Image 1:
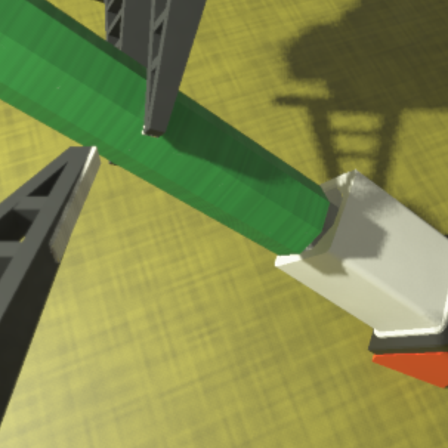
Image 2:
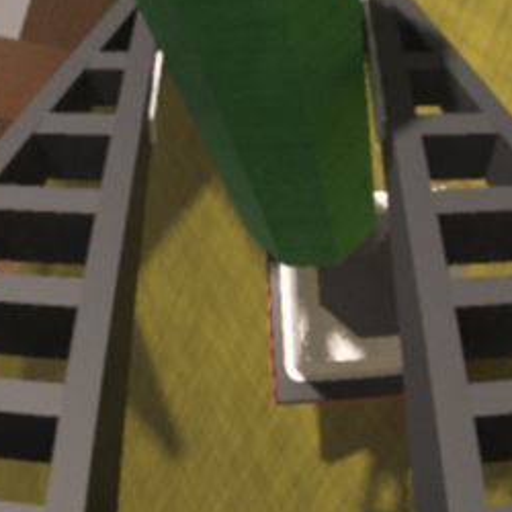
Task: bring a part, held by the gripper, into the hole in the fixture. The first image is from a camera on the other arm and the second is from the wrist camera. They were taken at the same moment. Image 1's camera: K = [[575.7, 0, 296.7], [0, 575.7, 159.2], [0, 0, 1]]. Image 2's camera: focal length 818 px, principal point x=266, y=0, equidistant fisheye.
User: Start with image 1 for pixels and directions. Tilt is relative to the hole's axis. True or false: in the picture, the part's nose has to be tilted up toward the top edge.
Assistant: False
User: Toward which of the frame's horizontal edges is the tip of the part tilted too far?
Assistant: Toward the top edge
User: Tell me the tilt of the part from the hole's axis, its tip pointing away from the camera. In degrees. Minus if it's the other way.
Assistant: 10
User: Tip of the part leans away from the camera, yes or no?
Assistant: Yes
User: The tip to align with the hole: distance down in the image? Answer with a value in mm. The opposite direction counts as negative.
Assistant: -3.8
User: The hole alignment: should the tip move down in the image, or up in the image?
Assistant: Up
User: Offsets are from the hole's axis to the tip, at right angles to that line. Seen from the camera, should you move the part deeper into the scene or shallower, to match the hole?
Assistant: Deeper
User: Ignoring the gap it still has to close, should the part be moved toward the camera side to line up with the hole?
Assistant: No
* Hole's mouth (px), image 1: x=314, y=218
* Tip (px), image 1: x=300, y=220
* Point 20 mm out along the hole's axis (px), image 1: x=275, y=191
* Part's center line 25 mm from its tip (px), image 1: x=246, y=187
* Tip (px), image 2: x=311, y=206
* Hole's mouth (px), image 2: x=382, y=273
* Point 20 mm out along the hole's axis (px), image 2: x=395, y=256
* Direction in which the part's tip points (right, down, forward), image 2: [0.14, 0.57, 0.81]
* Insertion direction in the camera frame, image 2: [0.00, 0.48, 0.87]
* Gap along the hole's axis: 13.5 mm
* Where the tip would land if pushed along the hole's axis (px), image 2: x=308, y=221
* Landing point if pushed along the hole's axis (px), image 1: x=328, y=239
